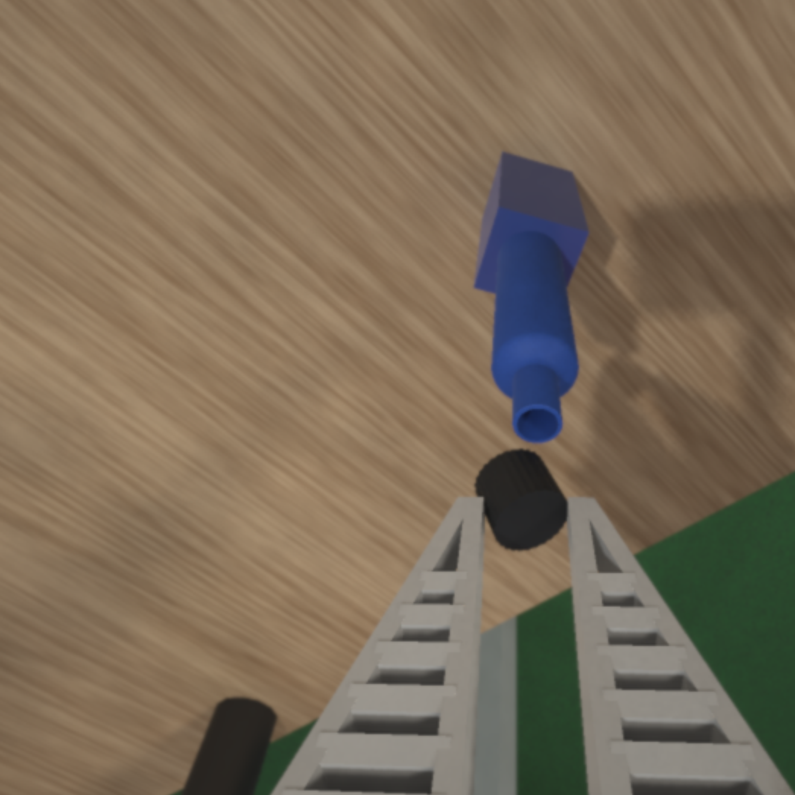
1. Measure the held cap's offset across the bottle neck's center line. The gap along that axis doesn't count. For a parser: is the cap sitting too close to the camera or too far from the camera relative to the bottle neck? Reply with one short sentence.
It is too far from the camera.
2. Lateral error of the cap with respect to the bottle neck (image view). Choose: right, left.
Left
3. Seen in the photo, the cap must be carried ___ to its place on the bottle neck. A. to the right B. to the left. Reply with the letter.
A
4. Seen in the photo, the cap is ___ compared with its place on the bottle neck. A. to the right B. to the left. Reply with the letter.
B
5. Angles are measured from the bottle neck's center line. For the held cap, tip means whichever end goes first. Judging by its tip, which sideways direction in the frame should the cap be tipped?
Right
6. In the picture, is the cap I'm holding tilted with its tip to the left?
Yes
